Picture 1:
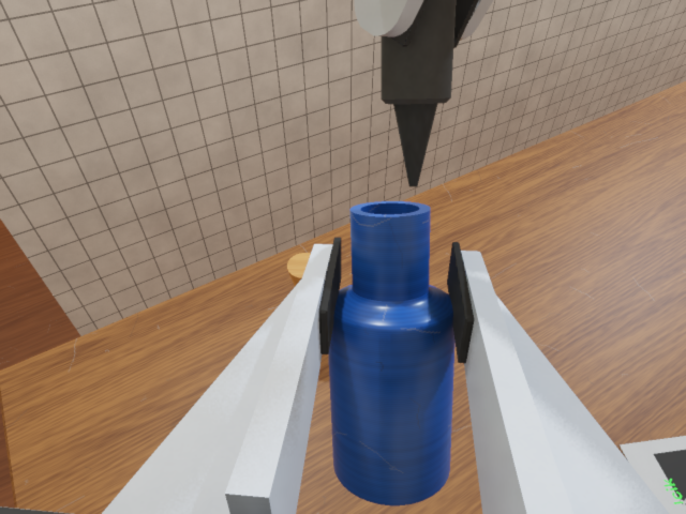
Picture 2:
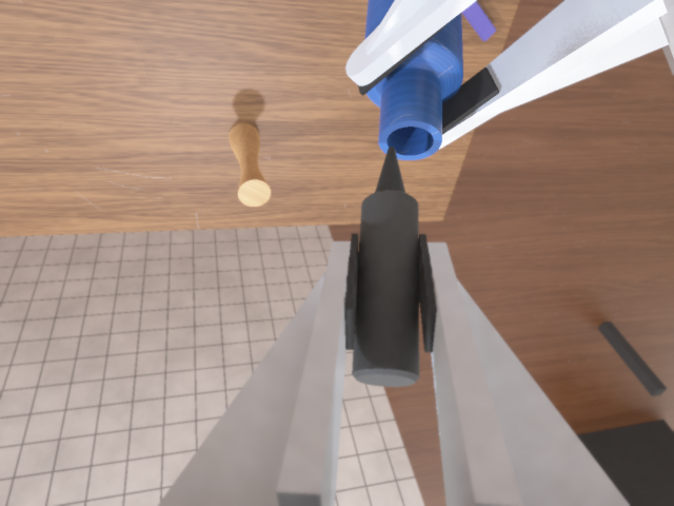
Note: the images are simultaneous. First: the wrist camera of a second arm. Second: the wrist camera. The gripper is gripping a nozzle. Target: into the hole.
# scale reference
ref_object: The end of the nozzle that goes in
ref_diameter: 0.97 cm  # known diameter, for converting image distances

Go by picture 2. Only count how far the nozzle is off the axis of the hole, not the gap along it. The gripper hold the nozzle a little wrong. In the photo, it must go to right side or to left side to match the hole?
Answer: Right side

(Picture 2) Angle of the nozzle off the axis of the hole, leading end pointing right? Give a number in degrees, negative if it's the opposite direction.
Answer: -1

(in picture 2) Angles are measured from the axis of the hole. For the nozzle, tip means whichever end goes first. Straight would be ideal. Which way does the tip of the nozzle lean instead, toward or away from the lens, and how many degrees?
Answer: Away from the lens, 2°

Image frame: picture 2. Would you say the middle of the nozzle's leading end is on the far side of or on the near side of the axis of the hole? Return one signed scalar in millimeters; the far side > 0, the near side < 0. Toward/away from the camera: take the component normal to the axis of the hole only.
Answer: -2.7

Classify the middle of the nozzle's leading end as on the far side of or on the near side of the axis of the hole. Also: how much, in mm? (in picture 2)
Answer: 2.7 mm to the near side
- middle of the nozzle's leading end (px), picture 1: (413, 186)
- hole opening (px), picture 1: (389, 208)
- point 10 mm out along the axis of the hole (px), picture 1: (389, 164)
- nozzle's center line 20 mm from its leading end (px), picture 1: (415, 94)
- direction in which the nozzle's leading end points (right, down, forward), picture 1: [0.02, 0.95, 0.32]
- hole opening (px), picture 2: (410, 141)
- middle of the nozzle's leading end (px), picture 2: (391, 148)
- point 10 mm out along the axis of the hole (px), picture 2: (409, 170)
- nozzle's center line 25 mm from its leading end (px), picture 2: (389, 225)
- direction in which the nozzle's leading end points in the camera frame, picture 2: [0.07, -0.90, 0.44]
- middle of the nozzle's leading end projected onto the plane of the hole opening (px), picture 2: (392, 135)
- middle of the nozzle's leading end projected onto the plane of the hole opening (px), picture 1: (413, 206)

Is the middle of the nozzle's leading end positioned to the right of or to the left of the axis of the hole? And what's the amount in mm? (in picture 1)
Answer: 5.3 mm right

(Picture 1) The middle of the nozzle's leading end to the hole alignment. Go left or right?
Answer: left

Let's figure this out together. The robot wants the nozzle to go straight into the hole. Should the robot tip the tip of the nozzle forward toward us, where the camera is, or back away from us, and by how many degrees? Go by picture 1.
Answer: Forward toward us, 2 degrees.

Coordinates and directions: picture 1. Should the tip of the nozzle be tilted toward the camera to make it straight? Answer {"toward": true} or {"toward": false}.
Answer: {"toward": true}
